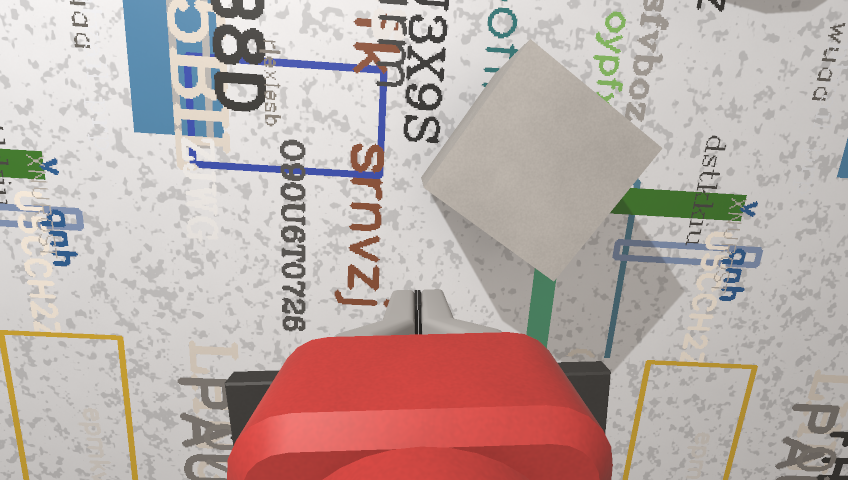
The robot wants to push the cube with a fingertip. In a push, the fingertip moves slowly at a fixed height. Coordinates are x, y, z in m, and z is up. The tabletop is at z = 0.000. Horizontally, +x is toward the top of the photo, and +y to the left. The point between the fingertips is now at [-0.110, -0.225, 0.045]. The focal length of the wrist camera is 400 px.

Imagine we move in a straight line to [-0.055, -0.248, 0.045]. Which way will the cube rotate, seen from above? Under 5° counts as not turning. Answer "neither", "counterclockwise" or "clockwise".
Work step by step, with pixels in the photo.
The push goes from [418, 316] to [477, 180].
In the photo, it goes mostly up.
The center of mass is at [520, 165]. Projected to the push's height, it's at [531, 166].
The push's line passes left of the center of mass.
Pushing up, left of the center of mass, turns it clockwise.
Answer: clockwise
